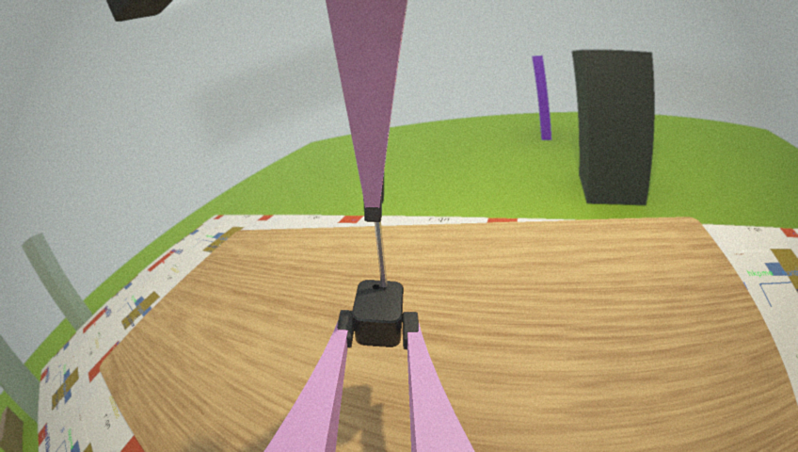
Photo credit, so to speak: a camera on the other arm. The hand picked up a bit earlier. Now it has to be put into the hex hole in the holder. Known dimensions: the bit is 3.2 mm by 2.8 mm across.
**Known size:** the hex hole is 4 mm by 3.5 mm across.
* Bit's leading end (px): (384, 286)
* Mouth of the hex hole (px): (376, 286)
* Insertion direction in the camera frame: [-0.03, 0.84, 0.53]
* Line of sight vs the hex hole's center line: 45.7°
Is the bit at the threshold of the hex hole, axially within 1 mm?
Yes
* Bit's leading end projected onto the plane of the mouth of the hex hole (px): (384, 287)
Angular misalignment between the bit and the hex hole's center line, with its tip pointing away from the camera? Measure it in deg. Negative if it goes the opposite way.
-21.2
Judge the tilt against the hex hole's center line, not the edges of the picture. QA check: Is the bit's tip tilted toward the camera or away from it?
The tip is tilted 21.2° toward the camera.
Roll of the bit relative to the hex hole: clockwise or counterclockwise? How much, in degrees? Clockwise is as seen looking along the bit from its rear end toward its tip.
Unclear from this view: somewhere between 27.0° clockwise and 24.0° counterclockwise. A closer look or another angle would help.
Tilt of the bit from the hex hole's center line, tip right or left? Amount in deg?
Right, 5.2°
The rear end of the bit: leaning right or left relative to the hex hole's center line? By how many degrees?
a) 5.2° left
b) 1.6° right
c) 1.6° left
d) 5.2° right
a
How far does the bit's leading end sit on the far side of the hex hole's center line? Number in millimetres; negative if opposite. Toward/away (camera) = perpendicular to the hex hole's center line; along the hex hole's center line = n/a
0
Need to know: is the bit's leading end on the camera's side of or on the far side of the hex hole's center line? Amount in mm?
0 mm
